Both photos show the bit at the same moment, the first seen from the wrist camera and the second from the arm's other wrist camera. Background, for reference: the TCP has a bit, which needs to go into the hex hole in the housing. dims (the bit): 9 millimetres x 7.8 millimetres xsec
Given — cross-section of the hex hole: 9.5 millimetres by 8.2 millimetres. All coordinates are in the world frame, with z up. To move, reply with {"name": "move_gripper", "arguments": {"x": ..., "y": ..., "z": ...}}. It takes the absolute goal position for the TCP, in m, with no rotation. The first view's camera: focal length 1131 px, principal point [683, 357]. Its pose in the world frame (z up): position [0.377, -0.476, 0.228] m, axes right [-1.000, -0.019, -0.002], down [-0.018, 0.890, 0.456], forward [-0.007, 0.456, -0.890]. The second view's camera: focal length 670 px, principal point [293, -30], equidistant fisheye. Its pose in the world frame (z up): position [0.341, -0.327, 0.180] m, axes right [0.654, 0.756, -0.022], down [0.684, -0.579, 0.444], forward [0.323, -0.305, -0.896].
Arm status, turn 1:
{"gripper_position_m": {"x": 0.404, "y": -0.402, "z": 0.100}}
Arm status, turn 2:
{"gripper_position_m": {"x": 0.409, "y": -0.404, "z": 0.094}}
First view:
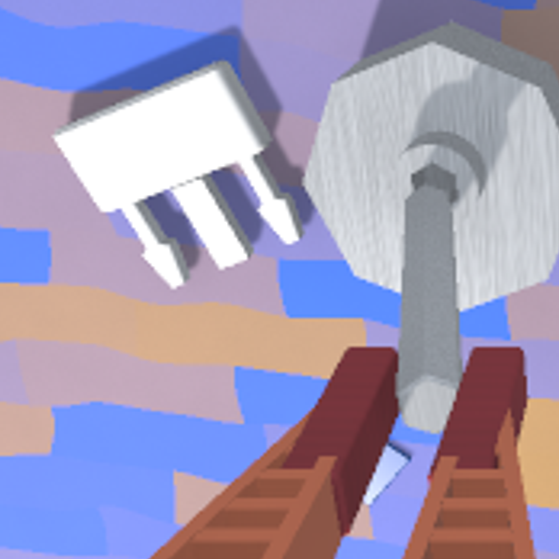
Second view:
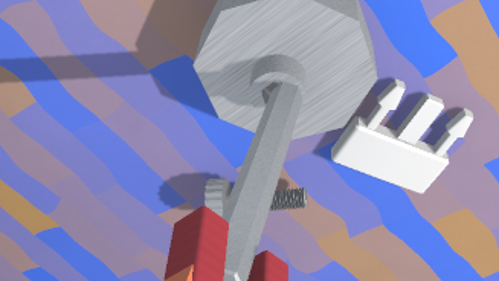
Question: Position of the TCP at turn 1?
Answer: {"x": 0.404, "y": -0.402, "z": 0.100}
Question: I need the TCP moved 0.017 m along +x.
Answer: {"name": "move_gripper", "arguments": {"x": 0.426, "y": -0.404, "z": 0.094}}
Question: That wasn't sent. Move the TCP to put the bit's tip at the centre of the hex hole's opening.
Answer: {"name": "move_gripper", "arguments": {"x": 0.408, "y": -0.407, "z": 0.093}}
